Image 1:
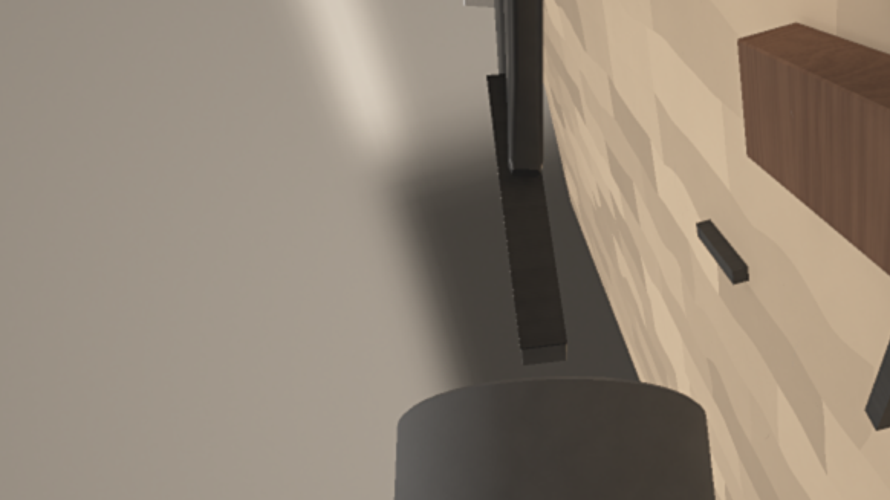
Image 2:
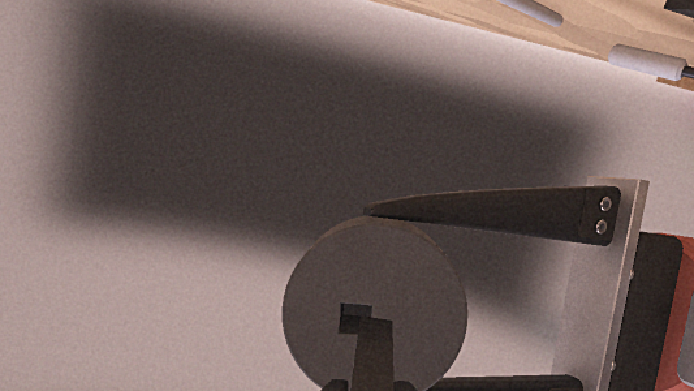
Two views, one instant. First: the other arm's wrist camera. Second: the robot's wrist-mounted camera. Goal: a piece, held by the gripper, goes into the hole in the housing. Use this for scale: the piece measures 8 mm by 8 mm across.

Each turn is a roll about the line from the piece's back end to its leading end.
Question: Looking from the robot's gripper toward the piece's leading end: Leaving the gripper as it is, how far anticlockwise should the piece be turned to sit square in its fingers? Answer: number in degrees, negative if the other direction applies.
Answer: 7
